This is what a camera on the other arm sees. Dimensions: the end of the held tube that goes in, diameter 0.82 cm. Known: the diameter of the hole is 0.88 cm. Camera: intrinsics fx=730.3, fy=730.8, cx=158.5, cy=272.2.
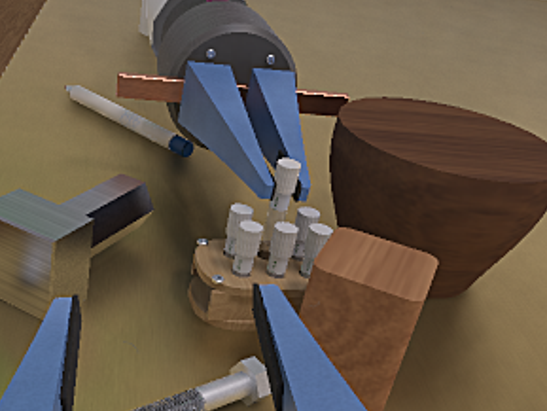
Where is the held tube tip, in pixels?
(268, 244)
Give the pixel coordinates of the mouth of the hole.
(265, 255)
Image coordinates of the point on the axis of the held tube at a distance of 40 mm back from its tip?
(288, 166)
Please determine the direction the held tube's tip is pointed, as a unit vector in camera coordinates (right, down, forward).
[-0.13, 0.83, 0.55]
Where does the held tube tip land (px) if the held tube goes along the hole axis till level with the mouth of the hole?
(266, 254)
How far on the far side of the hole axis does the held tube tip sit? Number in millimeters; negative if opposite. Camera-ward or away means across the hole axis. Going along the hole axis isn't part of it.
1
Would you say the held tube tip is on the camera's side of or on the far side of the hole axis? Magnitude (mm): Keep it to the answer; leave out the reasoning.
Far side, 1 mm
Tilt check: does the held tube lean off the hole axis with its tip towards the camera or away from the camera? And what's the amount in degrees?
Away, 2°
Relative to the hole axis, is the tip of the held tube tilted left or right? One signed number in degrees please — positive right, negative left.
-1
